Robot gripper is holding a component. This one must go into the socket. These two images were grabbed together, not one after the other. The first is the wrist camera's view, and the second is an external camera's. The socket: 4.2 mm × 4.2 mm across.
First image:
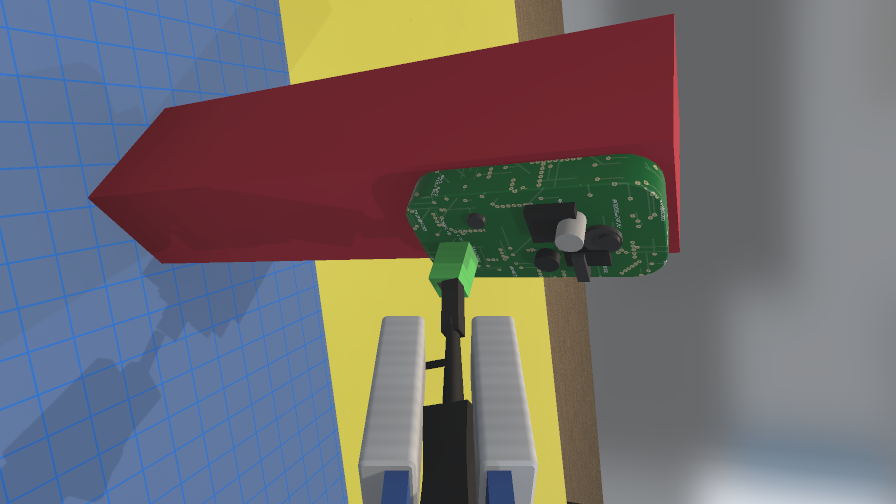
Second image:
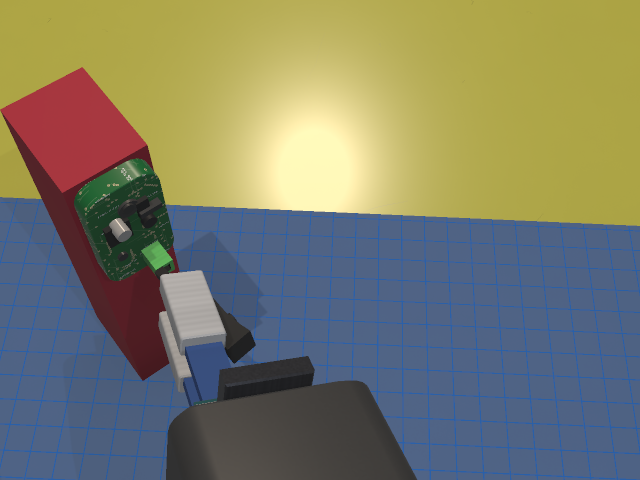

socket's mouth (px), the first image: (448, 288)
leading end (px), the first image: (452, 283)
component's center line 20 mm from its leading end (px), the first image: (453, 370)
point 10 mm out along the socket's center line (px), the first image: (437, 326)
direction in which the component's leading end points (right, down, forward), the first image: [0.00, -0.81, 0.59]
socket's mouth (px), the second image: (165, 269)
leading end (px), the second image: (159, 272)
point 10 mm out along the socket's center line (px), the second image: (180, 288)
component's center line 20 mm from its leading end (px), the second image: (191, 301)
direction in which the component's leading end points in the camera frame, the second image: [-0.67, -0.50, 0.55]
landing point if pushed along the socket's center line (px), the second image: (158, 270)
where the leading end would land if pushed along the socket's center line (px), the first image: (453, 280)
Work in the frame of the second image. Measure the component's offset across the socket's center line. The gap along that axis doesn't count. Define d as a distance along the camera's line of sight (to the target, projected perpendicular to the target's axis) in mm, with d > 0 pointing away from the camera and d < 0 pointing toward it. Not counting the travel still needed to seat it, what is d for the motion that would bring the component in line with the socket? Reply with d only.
2.6
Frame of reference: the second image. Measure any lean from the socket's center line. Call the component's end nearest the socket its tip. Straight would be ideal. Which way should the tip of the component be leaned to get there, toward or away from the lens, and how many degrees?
Toward the lens, 12°
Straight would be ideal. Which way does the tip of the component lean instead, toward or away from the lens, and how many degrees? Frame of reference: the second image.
Away from the lens, 12°
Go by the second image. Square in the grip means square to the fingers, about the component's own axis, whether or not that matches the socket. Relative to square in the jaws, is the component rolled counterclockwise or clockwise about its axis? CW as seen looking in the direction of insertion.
counterclockwise
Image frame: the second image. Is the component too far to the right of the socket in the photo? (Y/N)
N
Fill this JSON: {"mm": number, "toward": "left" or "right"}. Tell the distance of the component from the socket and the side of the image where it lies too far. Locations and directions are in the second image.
{"mm": 2.3, "toward": "left"}
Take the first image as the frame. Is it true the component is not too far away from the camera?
Yes
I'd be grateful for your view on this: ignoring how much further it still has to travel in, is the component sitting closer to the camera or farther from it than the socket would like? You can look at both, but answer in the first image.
closer
